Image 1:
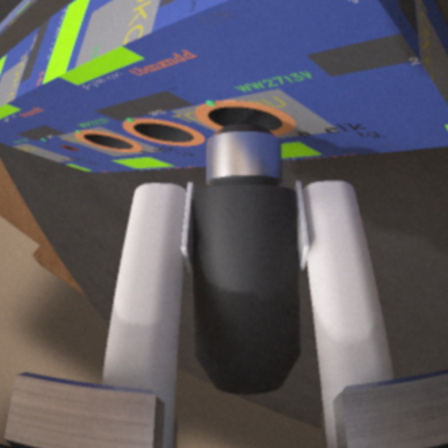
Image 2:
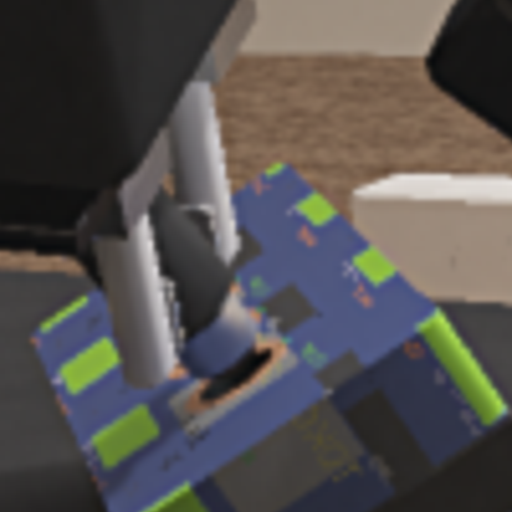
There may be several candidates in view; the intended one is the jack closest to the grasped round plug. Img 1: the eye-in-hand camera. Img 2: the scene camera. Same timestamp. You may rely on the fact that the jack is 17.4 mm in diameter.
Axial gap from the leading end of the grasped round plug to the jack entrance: 3.5 mm
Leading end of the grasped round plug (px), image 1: [243, 132]

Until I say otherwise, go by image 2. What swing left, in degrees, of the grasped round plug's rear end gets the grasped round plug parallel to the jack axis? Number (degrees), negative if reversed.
-4

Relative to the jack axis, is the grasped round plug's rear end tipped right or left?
Left
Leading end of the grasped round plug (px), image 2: [231, 359]
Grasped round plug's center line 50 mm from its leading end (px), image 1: [247, 360]

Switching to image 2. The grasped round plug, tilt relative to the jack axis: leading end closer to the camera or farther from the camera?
Farther
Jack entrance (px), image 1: [245, 120]
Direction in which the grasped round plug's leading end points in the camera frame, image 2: [0.63, 0.73, 0.25]
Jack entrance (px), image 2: [235, 376]
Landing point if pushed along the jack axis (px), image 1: [245, 118]
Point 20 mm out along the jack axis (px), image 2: [178, 294]
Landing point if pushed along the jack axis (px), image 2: [241, 373]

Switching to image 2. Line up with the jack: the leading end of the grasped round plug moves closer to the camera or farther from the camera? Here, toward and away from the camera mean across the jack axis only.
Farther

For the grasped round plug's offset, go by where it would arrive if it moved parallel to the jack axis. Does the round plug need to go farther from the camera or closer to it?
Farther from the camera, by 1.2 mm.
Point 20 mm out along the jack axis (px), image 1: [234, 206]
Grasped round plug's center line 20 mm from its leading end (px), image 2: [170, 285]

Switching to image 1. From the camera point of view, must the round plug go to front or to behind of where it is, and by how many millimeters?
To behind, 1.7 mm

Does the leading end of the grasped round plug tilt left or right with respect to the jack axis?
Left

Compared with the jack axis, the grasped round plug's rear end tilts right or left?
Right
